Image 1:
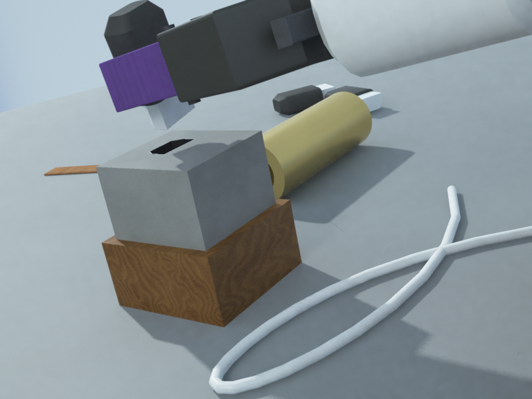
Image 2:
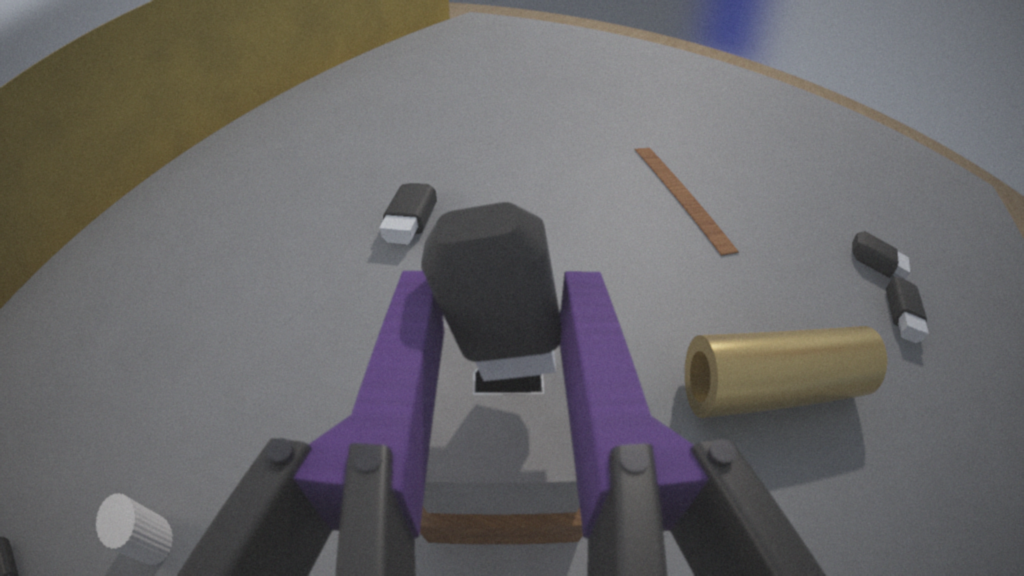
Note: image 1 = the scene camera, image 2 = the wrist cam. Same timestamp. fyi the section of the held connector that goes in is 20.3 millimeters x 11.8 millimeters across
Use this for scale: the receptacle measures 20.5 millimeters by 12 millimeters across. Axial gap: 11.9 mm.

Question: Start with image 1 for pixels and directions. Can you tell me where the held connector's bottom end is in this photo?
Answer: [171, 118]
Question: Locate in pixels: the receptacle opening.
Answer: [170, 146]
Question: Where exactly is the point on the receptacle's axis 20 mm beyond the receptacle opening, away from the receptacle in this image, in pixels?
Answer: [159, 102]
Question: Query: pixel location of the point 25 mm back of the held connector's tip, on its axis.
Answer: [151, 66]
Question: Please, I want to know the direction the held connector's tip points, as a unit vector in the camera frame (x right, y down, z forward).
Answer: [0.29, 0.83, 0.47]
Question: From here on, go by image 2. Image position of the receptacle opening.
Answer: [508, 376]
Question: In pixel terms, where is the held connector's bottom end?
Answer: [519, 359]
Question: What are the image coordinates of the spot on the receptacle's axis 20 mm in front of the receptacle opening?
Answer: [508, 337]
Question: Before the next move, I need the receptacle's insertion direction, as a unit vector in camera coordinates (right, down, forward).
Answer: [-0.01, 0.68, 0.73]
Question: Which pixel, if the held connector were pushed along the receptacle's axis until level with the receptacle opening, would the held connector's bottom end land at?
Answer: [518, 381]
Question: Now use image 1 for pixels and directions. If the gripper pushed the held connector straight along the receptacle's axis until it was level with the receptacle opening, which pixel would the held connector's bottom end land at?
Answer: [178, 144]
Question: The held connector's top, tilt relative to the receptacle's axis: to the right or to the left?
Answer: Left
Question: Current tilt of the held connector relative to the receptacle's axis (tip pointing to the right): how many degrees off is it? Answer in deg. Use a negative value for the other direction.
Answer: 8
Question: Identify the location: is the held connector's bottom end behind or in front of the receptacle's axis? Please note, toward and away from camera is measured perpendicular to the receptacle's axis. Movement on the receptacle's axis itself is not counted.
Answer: Behind
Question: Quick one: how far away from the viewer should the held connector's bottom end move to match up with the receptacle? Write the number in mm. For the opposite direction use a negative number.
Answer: -1
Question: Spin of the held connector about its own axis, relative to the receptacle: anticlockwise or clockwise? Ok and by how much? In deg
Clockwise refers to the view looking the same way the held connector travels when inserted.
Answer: 0°
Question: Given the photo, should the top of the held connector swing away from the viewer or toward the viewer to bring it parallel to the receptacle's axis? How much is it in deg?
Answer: 8° away
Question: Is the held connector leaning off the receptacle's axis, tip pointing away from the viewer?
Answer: Yes
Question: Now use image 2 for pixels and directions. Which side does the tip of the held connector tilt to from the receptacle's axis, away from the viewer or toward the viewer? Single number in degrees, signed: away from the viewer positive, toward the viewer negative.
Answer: 0
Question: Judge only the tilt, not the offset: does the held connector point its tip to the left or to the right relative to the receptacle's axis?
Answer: Right
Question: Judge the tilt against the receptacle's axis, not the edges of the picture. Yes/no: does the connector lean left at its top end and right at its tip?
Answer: yes
